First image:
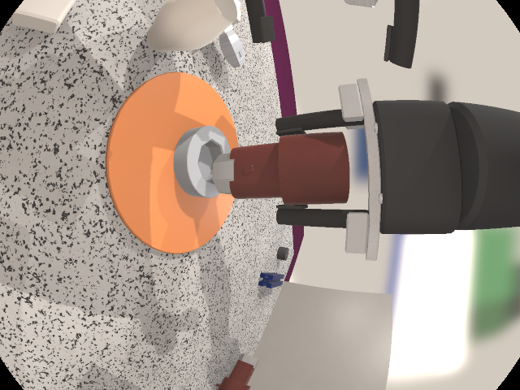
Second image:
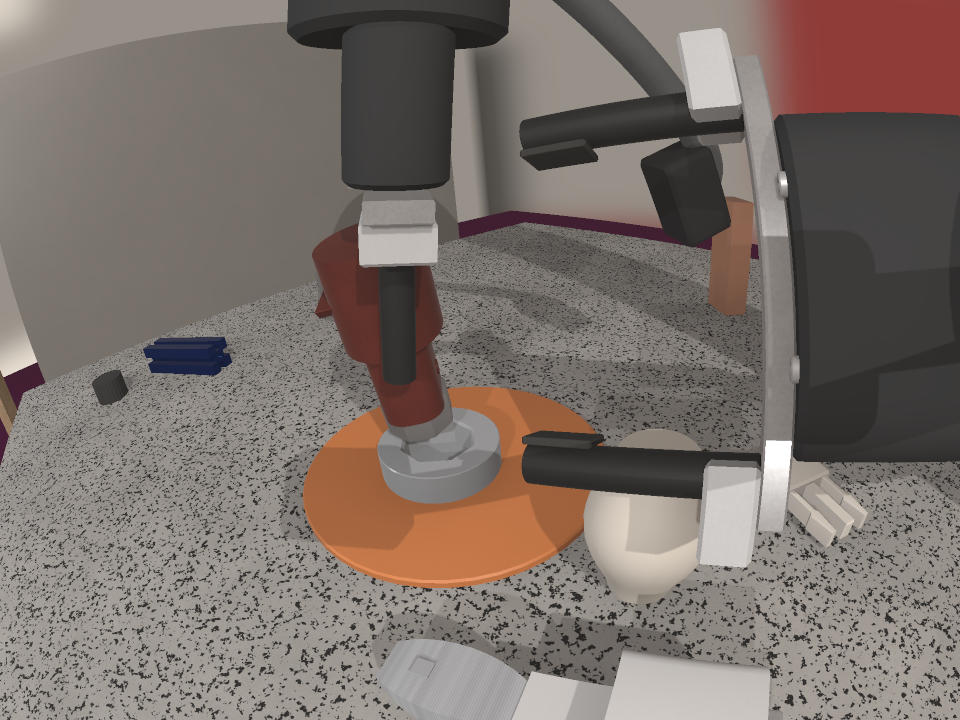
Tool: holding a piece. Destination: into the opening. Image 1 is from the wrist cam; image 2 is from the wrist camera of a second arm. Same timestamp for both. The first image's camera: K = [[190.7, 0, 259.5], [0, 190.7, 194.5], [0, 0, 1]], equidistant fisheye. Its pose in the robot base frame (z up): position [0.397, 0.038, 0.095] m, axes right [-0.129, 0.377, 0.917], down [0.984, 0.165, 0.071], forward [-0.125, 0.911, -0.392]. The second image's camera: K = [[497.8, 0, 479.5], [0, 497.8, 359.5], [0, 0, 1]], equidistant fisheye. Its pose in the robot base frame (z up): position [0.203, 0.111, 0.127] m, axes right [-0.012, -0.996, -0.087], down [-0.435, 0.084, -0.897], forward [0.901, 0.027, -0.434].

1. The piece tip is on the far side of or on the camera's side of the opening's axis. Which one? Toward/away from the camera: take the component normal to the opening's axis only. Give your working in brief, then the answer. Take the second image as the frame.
The second image: tip at [421, 420], opening at [437, 439]
The first image: tip at [221, 174], opening at [212, 161]
Let g be the gap along the axis, d the offset away from the second image's camera, and s the offset to the right in the second image
s ≈ -5.0 mm
In the second image it looks 8.5 mm out along the axis: 0.83 g + 0.56 d + 0.01 s = 8.5
In the first image it looks 9.0 mm across the axis (down is positive): 0.99 d - 0.16 s = 9.0
Solving: g = 4.7 mm, d = 8.3 mm
Final answer: far side

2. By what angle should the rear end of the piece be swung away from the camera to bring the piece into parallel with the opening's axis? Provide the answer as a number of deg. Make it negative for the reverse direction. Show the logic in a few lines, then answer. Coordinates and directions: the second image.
Tip at [421, 420]
50 mm back along its center line: [387, 311]
If it were straight, that would be at [402, 302]
The difference has a component of 4.7 px towards the camera
At about 0.89 px/mm, that's 4.7 / 0.89 = 5.3 mm
Its rear end leans asin(5.3 / 50) = 6° that way, so its tip points away from the camera
Final answer: 6

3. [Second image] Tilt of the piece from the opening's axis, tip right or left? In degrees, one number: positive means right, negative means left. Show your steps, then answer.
Tip at [421, 420]
50 mm back along its center line: [387, 311]
If it were straight, that would be at [402, 302]
The difference has a component of 16.1 px left
At about 2.81 px/mm, that's 16.1 / 2.81 = 5.7 mm
Its rear end leans asin(5.7 / 50) = 7° that way, so its tip points right
Final answer: 7
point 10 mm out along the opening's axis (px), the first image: [225, 161]
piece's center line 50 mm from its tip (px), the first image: [297, 169]
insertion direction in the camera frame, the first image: [-0.92, -0.07, 0.39]
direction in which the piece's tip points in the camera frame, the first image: [-0.96, 0.04, 0.28]
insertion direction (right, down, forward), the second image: [0.09, 0.90, 0.43]
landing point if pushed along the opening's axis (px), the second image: [423, 429]
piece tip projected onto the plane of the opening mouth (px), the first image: [216, 174]

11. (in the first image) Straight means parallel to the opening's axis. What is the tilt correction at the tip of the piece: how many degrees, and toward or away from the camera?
7° away from the camera
